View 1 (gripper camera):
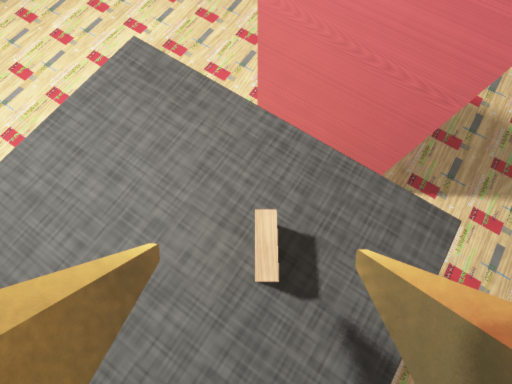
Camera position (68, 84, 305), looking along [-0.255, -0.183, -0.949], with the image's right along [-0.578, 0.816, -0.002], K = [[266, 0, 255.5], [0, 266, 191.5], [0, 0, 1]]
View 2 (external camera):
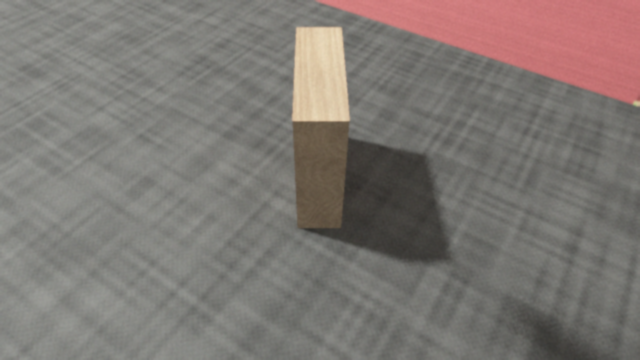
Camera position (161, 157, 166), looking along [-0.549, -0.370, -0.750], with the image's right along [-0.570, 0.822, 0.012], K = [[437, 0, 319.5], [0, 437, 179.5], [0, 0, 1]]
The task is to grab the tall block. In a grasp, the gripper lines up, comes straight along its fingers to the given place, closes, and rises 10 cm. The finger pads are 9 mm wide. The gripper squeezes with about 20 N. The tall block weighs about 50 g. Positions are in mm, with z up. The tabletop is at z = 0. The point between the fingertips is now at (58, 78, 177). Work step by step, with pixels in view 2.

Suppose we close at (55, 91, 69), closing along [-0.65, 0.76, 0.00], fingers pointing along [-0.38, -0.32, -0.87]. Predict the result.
Open fingertips: (203, 105) and (459, 92)
Their height above the table: 69 mm
Way in: clear.
Between the pads: nothing. They close 2 mm short of it.
Answer: The fingers miss it, and close on air.
